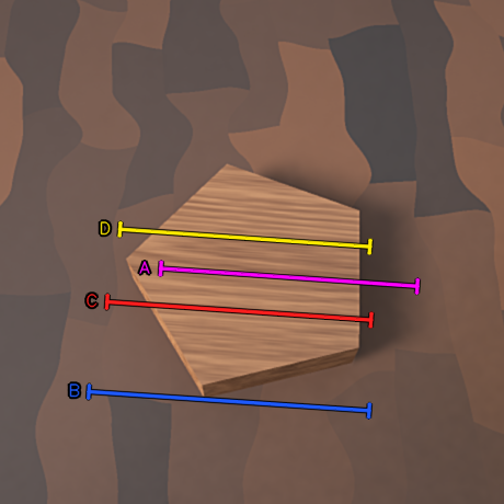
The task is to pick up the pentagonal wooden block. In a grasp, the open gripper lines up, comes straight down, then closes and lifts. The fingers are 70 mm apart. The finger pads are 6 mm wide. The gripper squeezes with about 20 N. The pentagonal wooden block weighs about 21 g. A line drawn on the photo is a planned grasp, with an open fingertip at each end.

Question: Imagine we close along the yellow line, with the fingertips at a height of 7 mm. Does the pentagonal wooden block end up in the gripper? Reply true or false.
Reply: true
